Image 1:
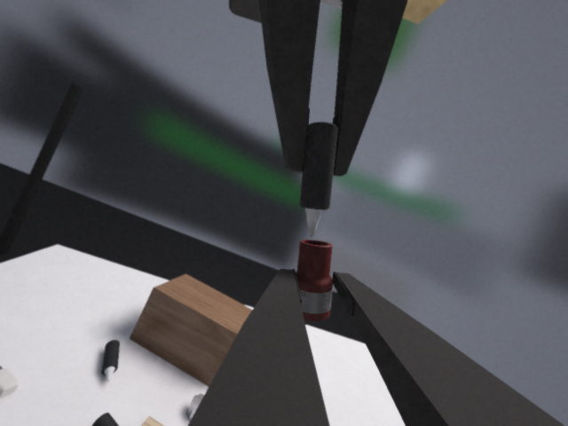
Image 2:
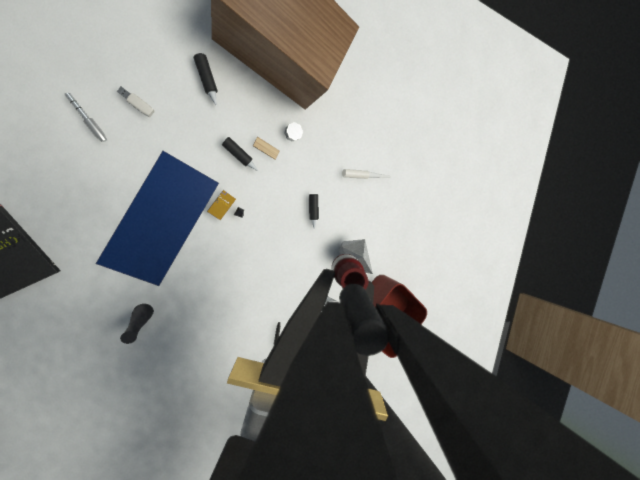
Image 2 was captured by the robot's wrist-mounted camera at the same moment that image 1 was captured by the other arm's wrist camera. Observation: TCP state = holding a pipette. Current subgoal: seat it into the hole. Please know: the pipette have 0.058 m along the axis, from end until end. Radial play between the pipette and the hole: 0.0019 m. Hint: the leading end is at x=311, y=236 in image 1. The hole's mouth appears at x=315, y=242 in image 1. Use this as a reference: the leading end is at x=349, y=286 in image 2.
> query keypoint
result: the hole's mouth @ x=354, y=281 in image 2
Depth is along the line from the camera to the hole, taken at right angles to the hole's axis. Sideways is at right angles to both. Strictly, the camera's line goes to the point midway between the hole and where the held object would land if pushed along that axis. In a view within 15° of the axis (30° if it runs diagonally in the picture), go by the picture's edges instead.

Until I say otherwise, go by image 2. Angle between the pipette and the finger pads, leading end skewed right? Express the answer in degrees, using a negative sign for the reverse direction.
0

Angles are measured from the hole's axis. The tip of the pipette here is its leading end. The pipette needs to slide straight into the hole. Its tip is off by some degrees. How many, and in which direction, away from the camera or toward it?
2 degrees, toward the camera.

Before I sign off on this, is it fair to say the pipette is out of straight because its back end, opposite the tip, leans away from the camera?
Yes
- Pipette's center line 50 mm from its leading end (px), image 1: x=320, y=142
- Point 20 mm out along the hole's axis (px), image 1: x=319, y=207
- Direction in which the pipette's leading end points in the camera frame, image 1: [-0.08, 0.99, 0.11]
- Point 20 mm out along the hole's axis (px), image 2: x=361, y=292
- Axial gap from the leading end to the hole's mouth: 3.9 mm
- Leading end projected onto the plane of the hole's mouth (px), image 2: x=348, y=284
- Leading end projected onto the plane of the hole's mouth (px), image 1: x=310, y=243
